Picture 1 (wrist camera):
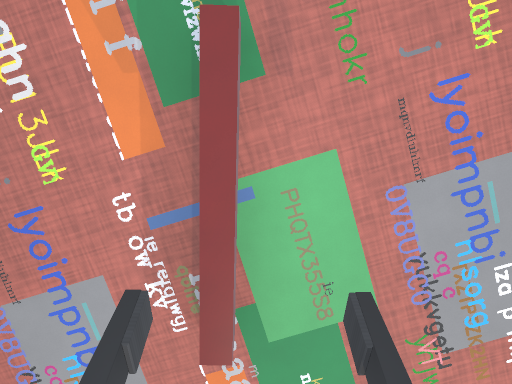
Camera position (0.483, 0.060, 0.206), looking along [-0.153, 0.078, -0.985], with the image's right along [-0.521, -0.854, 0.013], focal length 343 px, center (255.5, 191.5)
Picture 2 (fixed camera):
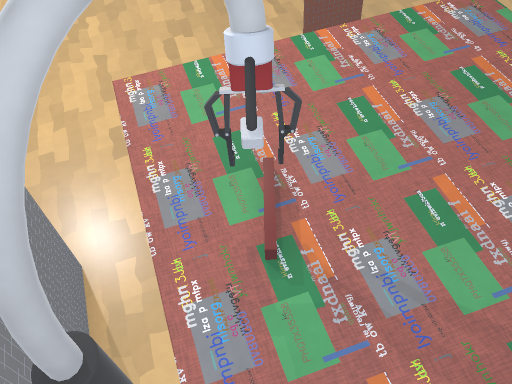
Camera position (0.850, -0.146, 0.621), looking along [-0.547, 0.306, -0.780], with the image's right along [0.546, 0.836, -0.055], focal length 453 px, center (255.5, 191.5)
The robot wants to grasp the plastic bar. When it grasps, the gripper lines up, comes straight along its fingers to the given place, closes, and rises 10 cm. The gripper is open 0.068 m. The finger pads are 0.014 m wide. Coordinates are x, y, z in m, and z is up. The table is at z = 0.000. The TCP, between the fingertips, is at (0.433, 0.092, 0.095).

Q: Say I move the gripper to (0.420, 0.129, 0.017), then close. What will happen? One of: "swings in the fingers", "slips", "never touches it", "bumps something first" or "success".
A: success

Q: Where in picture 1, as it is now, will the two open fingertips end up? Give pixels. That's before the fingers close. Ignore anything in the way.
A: (150, 287) and (266, 289)

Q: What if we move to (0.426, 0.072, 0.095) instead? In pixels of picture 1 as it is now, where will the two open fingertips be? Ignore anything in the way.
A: (212, 291) and (407, 293)

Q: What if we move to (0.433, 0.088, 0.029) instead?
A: (192, 240) and (319, 241)

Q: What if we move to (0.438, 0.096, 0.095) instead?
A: (134, 298) and (329, 300)

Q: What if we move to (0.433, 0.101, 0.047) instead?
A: (164, 264) and (303, 266)
